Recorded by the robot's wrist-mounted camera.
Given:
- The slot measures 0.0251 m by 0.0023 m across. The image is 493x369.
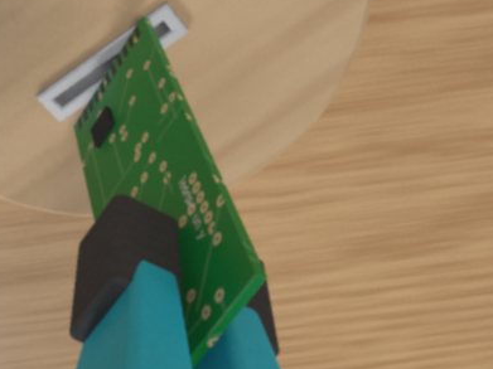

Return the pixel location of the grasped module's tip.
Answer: (110, 73)
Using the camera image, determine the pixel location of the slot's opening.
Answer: (111, 66)
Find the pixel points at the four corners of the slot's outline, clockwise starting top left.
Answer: (53, 100), (163, 21), (171, 30), (61, 108)
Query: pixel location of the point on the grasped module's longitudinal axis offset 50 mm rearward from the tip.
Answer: (169, 258)
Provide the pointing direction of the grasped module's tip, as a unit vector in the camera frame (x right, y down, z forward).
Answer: [-0.25, -0.56, 0.79]
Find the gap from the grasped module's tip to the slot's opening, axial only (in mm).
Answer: 3 mm
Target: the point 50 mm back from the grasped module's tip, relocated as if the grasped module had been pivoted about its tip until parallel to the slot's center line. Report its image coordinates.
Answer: (115, 251)
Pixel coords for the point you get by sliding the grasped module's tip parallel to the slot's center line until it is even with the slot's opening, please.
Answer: (110, 66)
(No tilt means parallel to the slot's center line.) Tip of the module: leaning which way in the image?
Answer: Left
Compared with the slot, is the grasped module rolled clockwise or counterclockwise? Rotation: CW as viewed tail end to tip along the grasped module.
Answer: counterclockwise
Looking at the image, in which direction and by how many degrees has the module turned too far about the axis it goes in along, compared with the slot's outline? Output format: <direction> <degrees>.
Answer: counterclockwise 21
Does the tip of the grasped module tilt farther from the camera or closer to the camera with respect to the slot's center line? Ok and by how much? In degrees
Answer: closer, 2 deg
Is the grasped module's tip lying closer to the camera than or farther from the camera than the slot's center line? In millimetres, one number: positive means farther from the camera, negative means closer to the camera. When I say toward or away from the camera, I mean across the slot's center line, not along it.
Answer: 0
